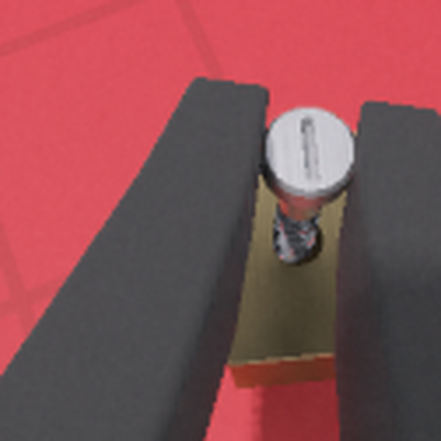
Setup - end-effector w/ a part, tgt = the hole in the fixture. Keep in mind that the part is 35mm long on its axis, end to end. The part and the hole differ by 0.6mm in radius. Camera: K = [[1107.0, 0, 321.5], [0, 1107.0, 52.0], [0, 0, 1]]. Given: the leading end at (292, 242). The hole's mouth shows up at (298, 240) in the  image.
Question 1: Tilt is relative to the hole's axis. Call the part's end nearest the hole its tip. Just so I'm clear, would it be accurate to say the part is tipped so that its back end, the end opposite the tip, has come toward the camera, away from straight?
No
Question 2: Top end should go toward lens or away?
toward
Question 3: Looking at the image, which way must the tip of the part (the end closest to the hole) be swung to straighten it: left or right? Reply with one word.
right
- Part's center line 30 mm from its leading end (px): (307, 163)
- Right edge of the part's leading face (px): (312, 242)
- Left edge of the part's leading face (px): (272, 242)
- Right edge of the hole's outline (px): (323, 239)
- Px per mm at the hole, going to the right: 6.9
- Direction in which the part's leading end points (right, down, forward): [-0.08, 0.46, 0.88]
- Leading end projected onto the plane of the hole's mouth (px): (292, 245)
